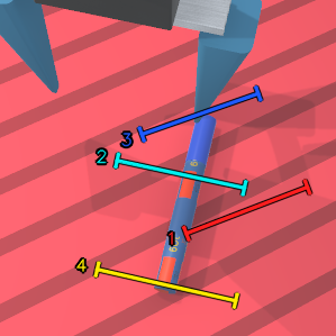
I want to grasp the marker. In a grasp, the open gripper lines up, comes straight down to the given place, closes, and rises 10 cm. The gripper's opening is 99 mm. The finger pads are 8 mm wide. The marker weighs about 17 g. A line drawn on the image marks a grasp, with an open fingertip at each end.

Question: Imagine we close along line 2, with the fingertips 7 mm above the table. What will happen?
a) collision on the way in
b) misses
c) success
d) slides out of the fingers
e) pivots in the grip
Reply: c
